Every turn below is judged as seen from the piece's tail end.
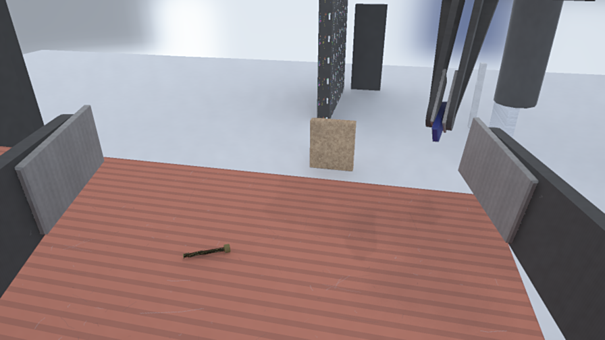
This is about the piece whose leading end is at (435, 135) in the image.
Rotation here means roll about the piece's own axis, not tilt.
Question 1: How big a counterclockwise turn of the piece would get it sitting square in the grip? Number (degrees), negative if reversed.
+9
